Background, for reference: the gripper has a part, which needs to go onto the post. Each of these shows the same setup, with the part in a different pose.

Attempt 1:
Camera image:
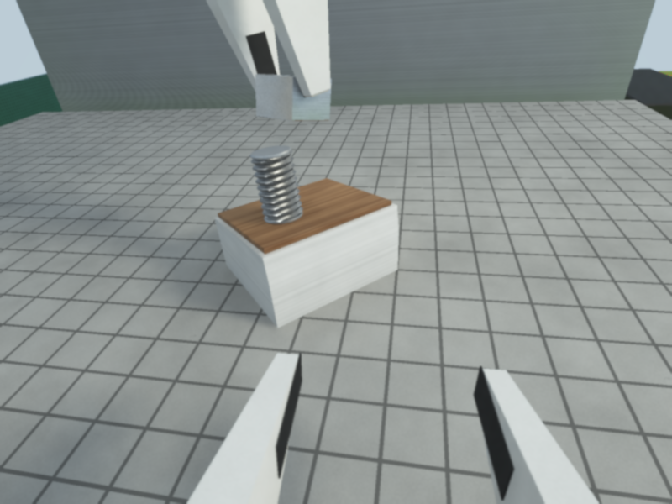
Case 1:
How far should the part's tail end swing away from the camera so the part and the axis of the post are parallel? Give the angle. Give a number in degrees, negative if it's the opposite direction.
-1.9
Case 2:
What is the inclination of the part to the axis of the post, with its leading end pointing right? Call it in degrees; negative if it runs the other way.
-10.9
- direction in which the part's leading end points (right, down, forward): [-0.05, 0.91, 0.41]

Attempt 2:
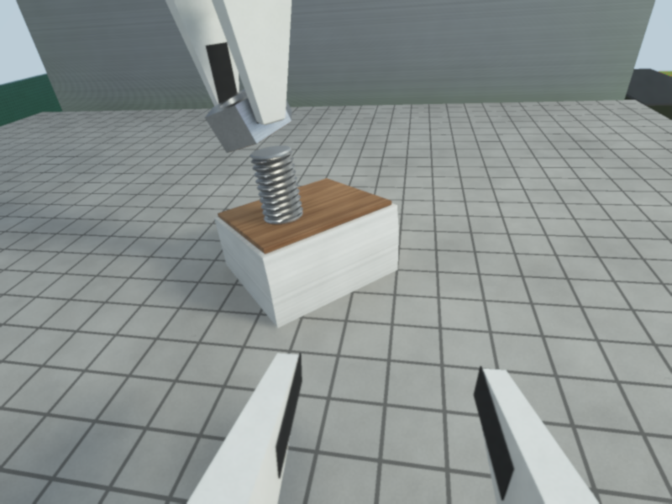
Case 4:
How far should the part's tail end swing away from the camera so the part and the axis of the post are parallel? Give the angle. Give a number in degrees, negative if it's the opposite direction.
2.6
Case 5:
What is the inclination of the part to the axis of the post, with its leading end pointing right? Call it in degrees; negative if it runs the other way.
17.7
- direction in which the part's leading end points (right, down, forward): [0.41, 0.76, 0.51]

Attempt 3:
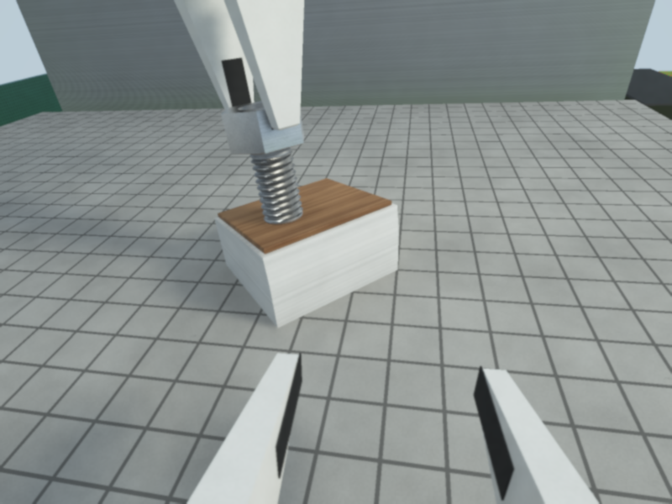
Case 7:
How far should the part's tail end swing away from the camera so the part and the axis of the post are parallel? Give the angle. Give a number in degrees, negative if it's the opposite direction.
0.0
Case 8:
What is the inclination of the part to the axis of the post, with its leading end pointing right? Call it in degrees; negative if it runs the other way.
0.0
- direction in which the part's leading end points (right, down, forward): [0.13, 0.88, 0.46]

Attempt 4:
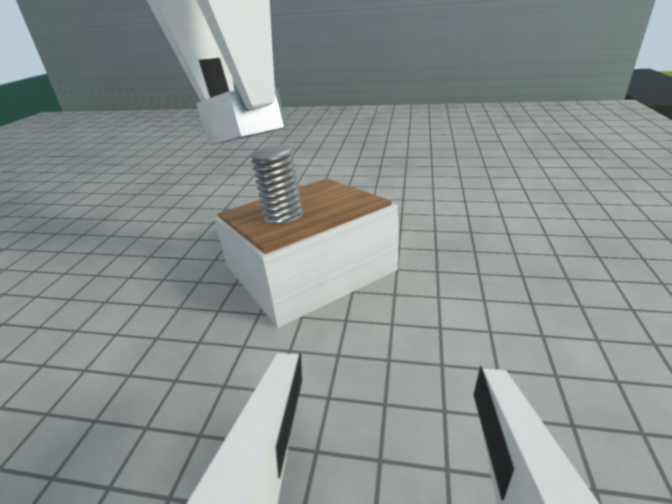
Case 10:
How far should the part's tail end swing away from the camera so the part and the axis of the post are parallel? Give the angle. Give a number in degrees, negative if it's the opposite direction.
-11.5
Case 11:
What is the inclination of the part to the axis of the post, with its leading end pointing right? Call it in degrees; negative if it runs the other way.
3.6
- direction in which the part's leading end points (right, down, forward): [0.23, 0.93, 0.28]

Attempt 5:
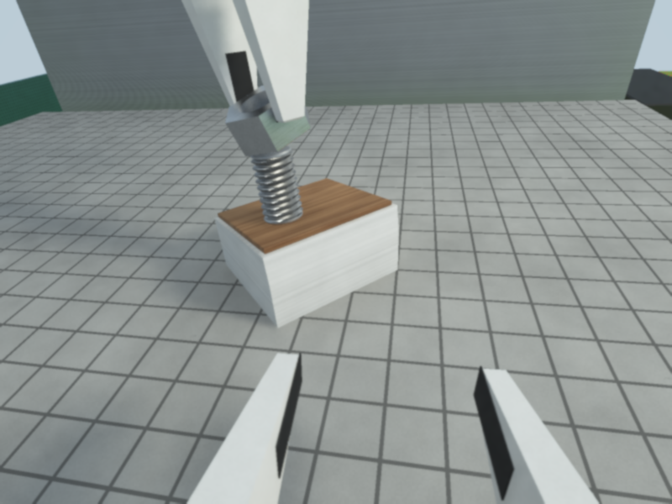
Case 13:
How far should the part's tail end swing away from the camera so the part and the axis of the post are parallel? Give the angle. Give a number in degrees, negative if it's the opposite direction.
11.6
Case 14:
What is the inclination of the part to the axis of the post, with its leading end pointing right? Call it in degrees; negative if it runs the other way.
16.5
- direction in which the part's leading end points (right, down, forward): [0.36, 0.69, 0.63]

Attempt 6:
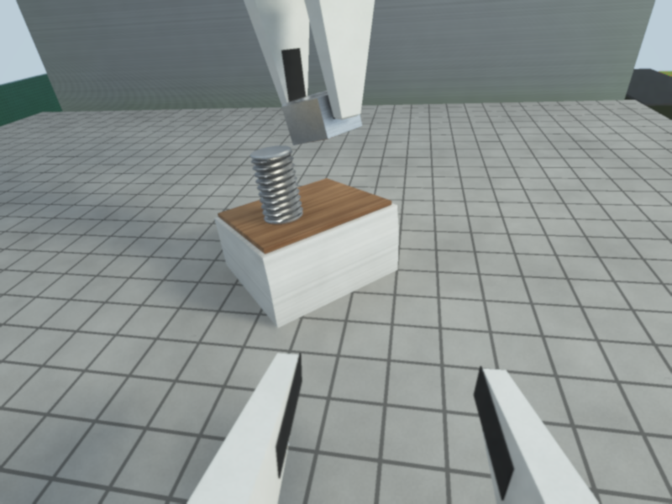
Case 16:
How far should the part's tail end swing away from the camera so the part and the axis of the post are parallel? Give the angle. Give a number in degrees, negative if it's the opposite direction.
-3.3
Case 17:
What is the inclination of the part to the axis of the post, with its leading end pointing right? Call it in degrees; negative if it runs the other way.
7.0
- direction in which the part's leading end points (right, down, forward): [0.25, 0.88, 0.41]

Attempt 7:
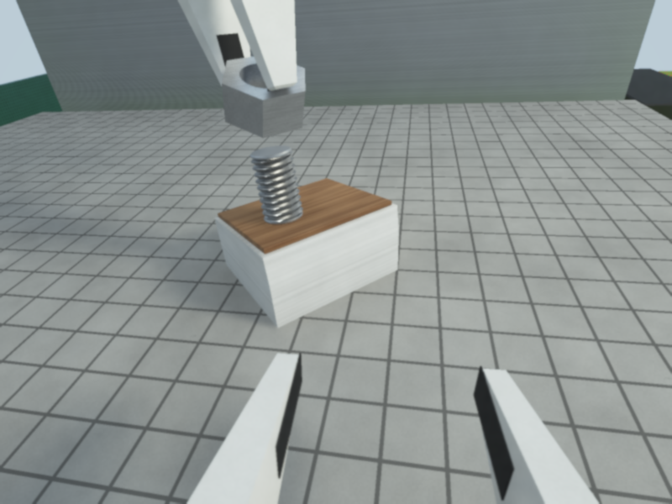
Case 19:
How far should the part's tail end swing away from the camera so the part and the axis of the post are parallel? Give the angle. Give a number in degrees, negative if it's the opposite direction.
25.2
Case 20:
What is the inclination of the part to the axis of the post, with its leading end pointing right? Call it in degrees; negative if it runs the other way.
-9.9
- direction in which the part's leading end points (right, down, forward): [-0.13, 0.63, 0.76]

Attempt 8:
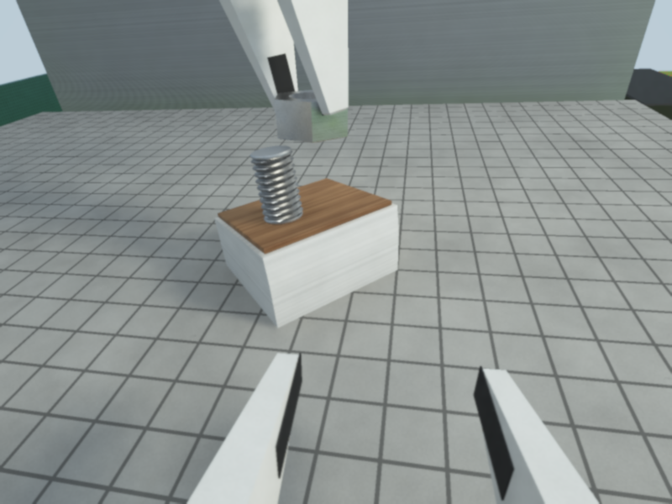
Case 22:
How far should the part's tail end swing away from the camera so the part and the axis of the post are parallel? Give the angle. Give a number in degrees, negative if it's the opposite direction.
2.7
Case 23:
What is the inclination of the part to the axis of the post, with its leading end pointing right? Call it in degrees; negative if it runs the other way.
-6.3
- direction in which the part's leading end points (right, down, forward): [0.01, 0.87, 0.49]
